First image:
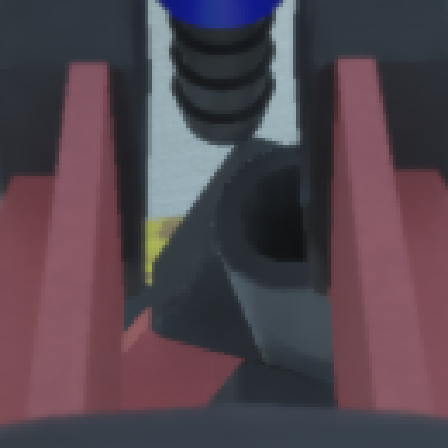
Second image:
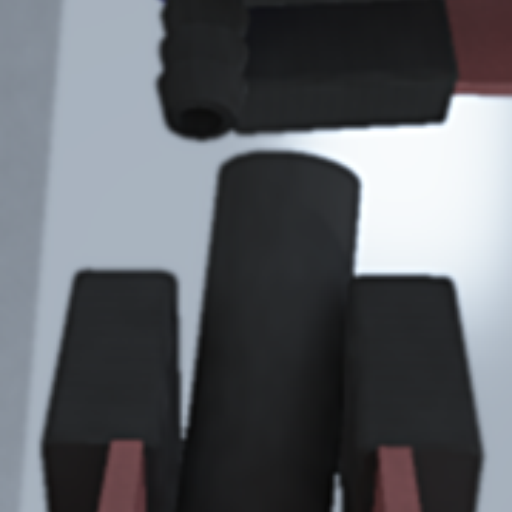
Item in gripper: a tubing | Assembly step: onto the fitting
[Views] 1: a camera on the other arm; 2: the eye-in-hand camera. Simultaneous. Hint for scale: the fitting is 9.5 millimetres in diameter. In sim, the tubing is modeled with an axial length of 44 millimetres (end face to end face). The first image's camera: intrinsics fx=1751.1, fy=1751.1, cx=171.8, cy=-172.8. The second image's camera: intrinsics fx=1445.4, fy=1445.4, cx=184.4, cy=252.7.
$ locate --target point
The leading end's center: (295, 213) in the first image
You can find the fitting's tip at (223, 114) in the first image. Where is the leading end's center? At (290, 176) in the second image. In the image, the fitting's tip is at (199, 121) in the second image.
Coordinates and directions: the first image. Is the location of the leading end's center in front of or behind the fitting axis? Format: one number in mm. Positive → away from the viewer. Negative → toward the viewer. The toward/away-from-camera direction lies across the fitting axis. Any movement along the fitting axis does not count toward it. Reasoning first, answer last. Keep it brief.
The first image: leading end at (295, 213), fitting at (223, 114)
The second image: leading end at (290, 176), fitting at (199, 121)
Let g be the gap along the axis, d the offset away from the first image's camera, and s the offset to the right in the first image
s ≈ 6.5 mm
In the first image it looks 8.8 mm out along the axis: 0.64 g - 0.77 d + 0.02 s = 8.8
In the second image it looks 5.4 mm out along the axis: 0.82 g + 0.03 d + 0.58 s = 5.4
Solving: g = 2.3 mm, d = -9.3 mm
Final answer: -9.3

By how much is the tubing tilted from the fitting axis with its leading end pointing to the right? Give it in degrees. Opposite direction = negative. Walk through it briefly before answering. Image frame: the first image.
Leading end at (295, 213)
10 mm back along its center line: (315, 269)
If it were straight, that would be at (294, 279)
The difference has a component of 21.2 px to the right
At about 10.75 px/mm, that's 21.2 / 10.75 = 2.0 mm
Its rear end leans asin(2.0 / 10) = 12° that way, so its leading end points to the left
Final answer: -12

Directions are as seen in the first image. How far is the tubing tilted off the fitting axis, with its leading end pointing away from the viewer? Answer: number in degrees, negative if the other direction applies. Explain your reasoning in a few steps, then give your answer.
Leading end at (295, 213)
10 mm back along its center line: (315, 269)
If it were straight, that would be at (294, 279)
The difference has a component of 8.1 px away from the viewer
At about 9.06 px/mm, that's 8.1 / 9.06 = 0.9 mm
Its rear end leans asin(0.9 / 10) = 5° that way, so its leading end points toward the viewer
Final answer: -5
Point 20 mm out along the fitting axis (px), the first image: (226, 244)
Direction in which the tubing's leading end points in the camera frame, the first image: [-0.23, -0.68, -0.69]
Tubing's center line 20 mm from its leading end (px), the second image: (270, 362)
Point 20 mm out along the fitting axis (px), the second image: (192, 294)
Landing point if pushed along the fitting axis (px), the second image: (290, 157)
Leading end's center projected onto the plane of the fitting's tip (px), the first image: (295, 196)
